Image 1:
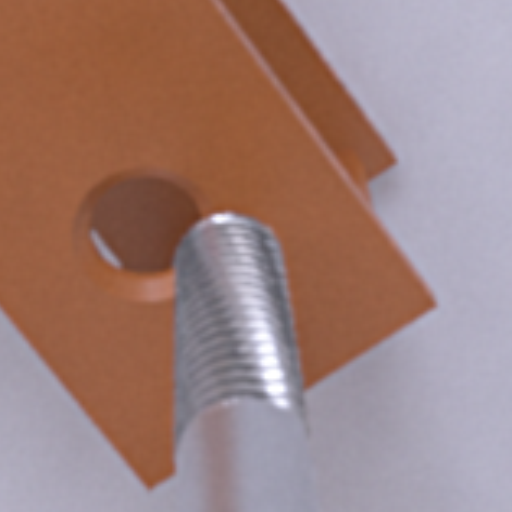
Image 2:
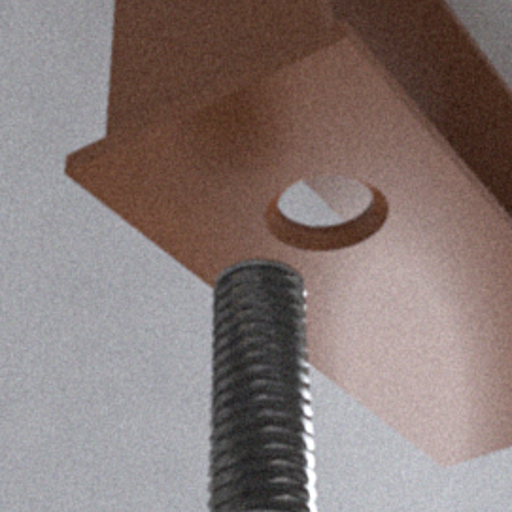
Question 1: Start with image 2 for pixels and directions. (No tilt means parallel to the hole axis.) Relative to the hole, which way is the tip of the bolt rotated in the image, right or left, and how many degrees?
Right, 2 degrees

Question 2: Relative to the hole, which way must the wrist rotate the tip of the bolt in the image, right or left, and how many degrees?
Left, 2 degrees

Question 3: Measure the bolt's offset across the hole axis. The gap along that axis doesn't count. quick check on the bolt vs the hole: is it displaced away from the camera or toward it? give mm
away from the camera, 0.6 mm

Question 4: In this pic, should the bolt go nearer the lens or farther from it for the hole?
Nearer

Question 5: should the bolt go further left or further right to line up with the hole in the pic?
further right
